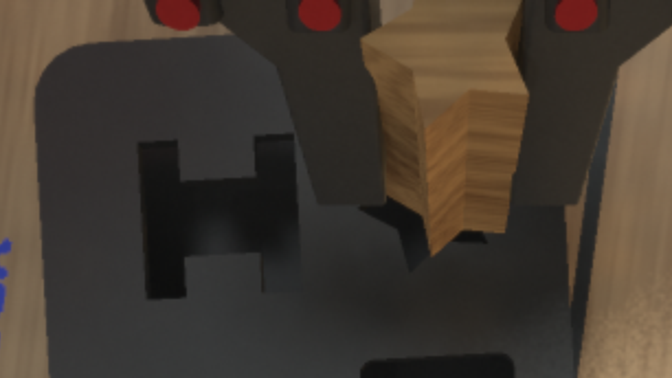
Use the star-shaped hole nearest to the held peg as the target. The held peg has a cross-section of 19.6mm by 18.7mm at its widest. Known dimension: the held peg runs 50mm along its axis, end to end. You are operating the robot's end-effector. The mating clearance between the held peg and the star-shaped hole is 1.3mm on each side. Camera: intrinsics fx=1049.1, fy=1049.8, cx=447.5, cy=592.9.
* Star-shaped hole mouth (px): (428, 204)
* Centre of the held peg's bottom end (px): (451, 194)
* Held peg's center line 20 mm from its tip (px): (452, 144)
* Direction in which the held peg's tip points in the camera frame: [0.00, -0.04, 1.00]
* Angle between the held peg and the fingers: 20.2°
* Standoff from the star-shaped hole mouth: 22.9 mm
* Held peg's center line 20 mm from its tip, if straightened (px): (450, 141)
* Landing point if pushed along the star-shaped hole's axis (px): (453, 241)

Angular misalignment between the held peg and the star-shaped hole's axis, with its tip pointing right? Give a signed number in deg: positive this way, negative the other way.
-0.8

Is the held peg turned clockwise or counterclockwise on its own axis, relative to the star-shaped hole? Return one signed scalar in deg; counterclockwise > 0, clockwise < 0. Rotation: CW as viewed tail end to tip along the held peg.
-3.1

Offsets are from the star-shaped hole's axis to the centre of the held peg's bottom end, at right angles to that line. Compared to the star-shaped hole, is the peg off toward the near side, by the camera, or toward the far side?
Toward the near side, 6.9 mm.

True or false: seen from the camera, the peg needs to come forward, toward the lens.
False
